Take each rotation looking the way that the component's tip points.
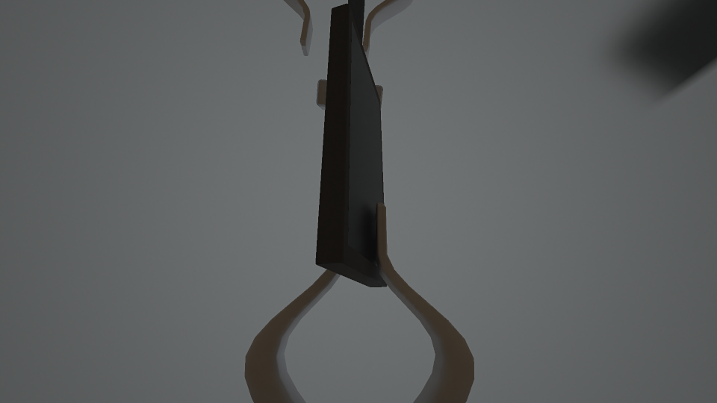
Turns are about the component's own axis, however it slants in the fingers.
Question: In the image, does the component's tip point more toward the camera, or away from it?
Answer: Away

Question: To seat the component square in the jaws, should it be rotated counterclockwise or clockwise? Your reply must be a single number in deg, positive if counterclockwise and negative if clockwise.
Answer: -17
